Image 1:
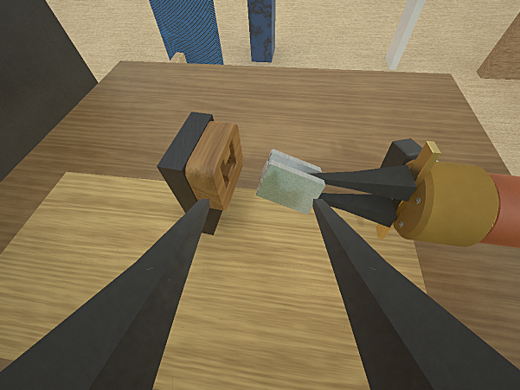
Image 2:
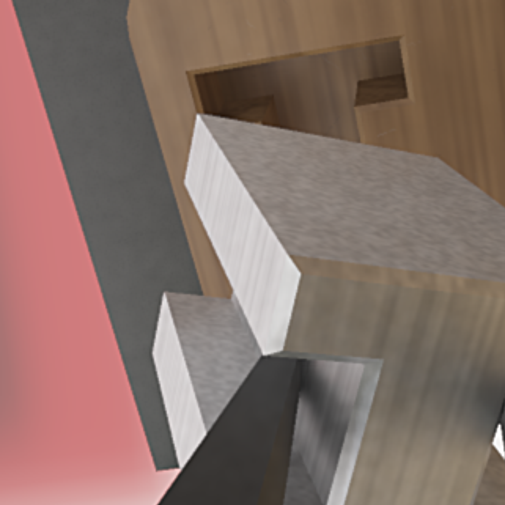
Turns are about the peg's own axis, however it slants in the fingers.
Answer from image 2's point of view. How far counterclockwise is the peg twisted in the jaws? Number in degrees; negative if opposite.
-15
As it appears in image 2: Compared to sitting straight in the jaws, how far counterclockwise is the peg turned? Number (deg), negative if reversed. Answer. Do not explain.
-15
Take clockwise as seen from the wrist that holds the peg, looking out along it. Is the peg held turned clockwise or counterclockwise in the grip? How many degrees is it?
15 degrees clockwise
